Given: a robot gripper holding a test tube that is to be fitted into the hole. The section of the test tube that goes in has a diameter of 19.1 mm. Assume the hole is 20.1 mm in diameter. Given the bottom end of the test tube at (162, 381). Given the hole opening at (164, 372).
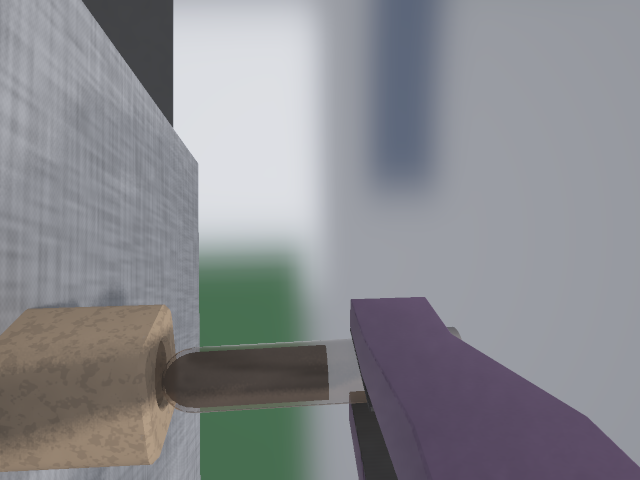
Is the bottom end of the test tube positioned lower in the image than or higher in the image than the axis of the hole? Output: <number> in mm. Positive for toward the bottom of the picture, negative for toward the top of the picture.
2.6
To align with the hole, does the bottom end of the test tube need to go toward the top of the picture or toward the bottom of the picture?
Up
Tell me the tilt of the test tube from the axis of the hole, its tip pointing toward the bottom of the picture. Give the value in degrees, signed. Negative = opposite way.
1
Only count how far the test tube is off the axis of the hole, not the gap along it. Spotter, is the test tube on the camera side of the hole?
Yes
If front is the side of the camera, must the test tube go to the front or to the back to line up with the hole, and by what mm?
To the back, 7.4 mm.
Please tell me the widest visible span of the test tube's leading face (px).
13 px
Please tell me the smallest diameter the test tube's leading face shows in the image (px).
3 px
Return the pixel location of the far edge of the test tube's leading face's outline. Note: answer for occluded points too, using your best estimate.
(164, 381)
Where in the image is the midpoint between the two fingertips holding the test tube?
(385, 360)
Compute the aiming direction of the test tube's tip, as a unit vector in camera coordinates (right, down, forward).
[-1.00, 0.04, -0.05]
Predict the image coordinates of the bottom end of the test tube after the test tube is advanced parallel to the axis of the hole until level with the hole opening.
(158, 381)
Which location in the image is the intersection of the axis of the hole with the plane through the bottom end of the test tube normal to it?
(168, 372)
